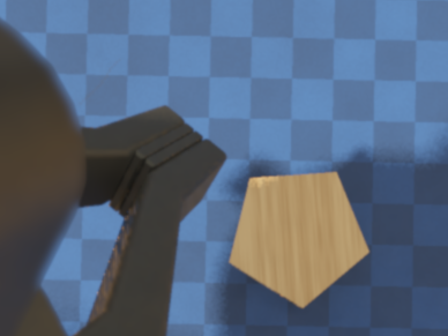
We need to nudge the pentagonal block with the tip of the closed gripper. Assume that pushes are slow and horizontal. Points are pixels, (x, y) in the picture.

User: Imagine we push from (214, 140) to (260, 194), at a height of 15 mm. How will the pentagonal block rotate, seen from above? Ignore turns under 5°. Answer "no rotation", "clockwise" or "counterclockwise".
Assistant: no rotation
